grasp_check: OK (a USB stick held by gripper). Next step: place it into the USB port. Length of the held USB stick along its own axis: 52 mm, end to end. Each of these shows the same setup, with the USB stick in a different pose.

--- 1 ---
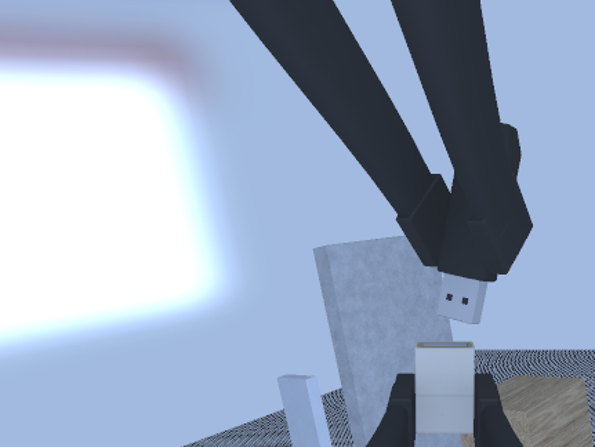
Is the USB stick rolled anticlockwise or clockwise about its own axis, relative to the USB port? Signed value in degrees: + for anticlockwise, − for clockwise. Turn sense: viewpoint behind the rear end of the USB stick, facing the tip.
-36
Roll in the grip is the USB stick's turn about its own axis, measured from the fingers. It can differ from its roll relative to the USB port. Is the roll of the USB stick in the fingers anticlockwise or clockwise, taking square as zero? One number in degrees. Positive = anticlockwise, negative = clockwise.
0
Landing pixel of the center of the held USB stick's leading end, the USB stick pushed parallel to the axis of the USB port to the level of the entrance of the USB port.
(457, 341)

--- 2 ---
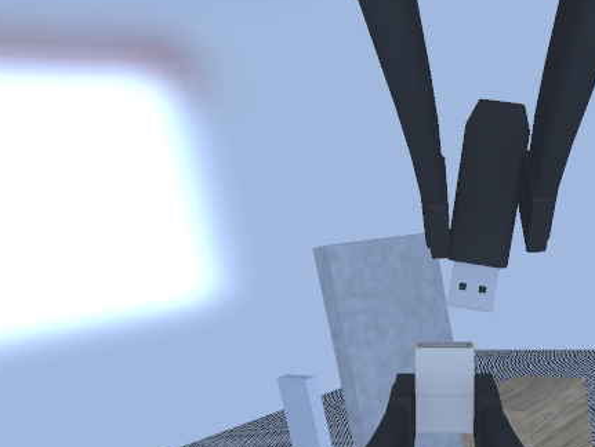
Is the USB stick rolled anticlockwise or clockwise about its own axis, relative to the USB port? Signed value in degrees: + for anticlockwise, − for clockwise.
-7
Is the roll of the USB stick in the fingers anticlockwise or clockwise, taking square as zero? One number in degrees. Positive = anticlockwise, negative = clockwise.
-7
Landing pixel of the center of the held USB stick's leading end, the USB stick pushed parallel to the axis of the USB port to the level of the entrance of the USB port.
(469, 344)

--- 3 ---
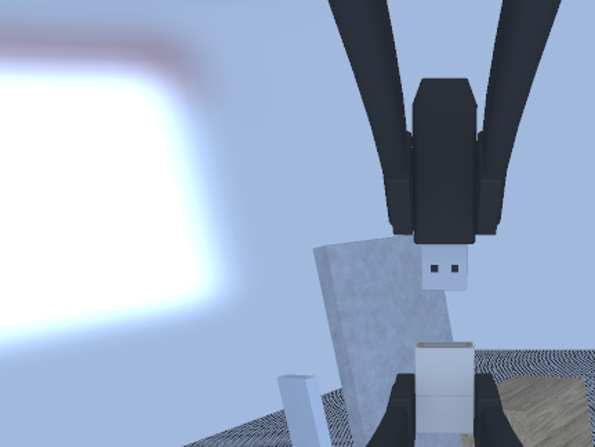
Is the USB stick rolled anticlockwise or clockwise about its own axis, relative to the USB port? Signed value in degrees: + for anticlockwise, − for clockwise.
0
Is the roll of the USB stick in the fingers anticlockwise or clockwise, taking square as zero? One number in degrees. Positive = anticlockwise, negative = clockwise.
0
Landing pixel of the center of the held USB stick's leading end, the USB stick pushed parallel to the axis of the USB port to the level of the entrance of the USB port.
(444, 344)

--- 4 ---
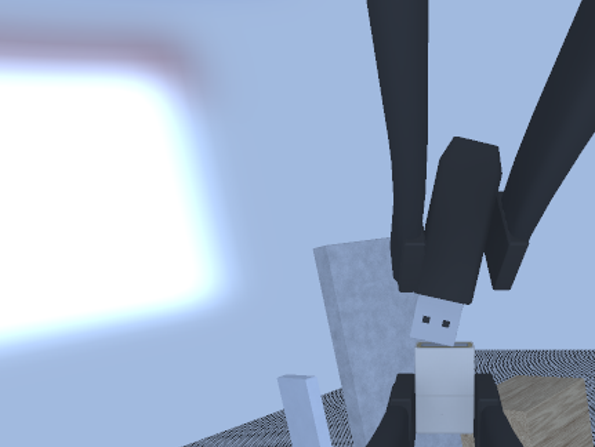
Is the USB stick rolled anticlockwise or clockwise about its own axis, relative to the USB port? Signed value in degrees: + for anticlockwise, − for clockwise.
1
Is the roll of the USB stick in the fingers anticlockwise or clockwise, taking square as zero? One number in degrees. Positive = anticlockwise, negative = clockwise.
-11
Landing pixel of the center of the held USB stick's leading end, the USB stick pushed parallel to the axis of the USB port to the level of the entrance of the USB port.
(431, 346)

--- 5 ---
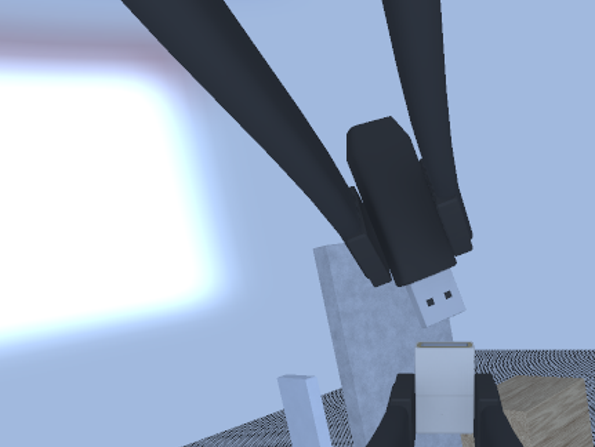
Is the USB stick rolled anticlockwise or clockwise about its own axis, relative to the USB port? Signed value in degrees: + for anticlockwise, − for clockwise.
24
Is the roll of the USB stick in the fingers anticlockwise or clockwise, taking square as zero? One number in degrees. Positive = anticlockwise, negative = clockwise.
24
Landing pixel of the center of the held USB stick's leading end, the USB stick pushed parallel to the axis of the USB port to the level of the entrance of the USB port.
(443, 347)

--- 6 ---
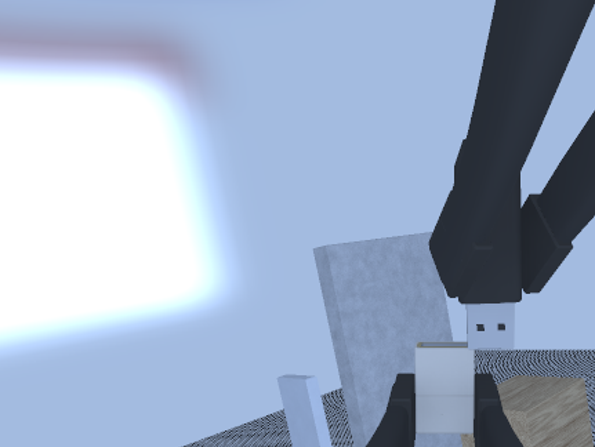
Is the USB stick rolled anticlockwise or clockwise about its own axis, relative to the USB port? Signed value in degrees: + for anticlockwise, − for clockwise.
-1
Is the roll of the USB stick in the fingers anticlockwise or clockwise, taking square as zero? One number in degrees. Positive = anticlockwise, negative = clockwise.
-26
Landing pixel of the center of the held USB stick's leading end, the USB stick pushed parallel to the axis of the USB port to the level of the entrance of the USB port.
(490, 349)

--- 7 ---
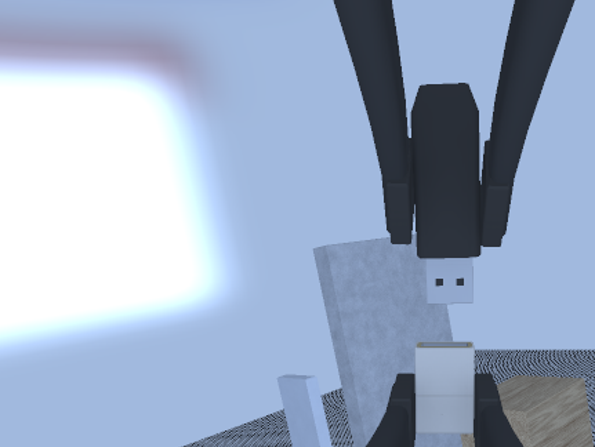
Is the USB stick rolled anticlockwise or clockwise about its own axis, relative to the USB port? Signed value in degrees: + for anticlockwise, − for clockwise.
-2
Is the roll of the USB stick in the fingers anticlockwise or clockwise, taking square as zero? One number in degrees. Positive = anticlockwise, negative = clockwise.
-2
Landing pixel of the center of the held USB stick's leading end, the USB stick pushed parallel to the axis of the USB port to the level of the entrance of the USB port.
(450, 347)

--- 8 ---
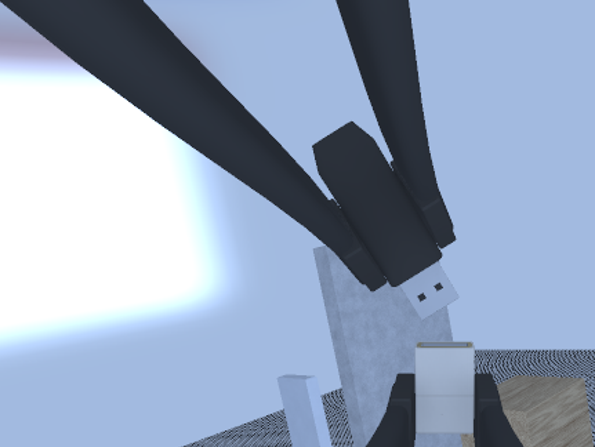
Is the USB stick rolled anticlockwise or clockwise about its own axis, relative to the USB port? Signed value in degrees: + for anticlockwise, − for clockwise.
7
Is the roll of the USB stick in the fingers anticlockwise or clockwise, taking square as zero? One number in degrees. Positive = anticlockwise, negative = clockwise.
0
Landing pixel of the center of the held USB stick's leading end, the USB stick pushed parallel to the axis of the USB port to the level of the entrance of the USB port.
(439, 342)
